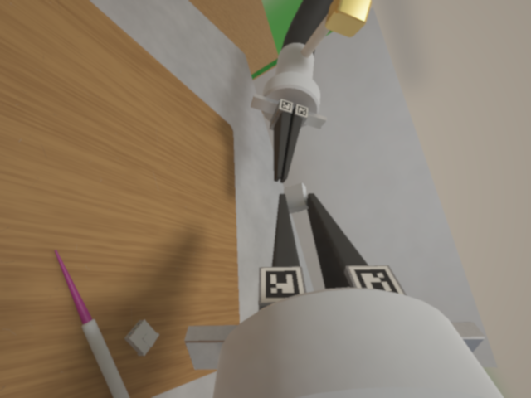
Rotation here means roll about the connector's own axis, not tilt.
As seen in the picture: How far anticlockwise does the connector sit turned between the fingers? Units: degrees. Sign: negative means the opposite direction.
31
